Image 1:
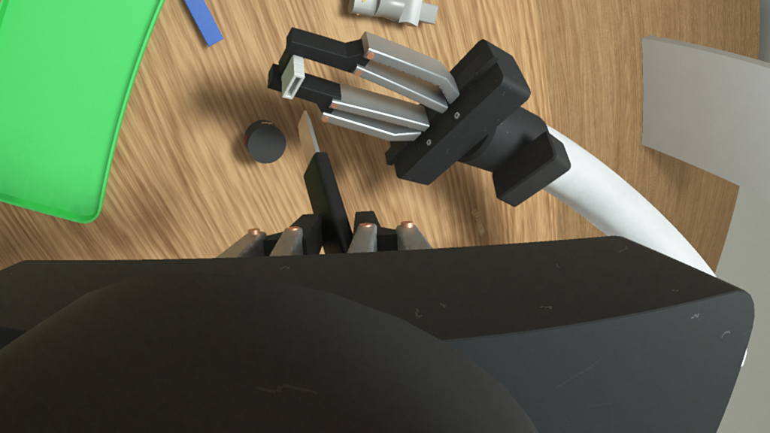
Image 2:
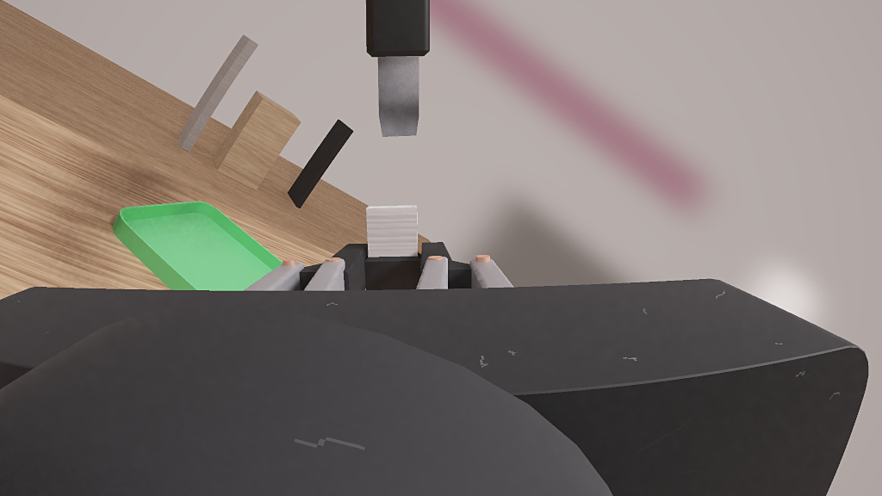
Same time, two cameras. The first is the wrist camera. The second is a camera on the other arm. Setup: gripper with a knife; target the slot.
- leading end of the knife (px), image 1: [301, 117]
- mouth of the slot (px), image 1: [293, 87]
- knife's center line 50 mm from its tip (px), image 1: [323, 195]
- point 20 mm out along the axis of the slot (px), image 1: [294, 111]
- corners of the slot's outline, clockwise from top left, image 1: [296, 77], [300, 78], [290, 96], [286, 95]
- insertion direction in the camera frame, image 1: [-0.18, -0.88, 0.44]
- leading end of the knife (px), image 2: [399, 136]
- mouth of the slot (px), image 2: [391, 206]
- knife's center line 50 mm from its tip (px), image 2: [397, 4]
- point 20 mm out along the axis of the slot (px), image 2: [390, 155]
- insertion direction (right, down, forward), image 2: [0.01, 0.97, 0.23]
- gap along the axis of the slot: 27.5 mm
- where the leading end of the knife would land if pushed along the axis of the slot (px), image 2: [400, 207]
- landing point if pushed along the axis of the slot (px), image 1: [299, 84]
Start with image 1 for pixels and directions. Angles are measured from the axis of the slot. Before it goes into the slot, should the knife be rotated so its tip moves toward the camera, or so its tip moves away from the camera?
It should be rotated so its tip moves away from the camera.
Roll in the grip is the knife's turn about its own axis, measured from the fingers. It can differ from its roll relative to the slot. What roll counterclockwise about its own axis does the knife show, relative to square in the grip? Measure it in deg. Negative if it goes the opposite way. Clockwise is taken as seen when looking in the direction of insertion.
-25
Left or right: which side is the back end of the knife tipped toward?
Right
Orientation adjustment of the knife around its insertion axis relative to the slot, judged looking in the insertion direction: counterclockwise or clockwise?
clockwise
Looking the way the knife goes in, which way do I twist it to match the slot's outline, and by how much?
Clockwise, 8°
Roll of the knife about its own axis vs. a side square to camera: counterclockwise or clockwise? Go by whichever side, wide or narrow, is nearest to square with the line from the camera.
clockwise
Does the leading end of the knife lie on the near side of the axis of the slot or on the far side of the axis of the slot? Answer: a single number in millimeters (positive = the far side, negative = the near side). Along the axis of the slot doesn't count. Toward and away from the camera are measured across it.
-2.3
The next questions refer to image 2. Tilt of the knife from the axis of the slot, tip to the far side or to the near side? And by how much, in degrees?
far side, 9°
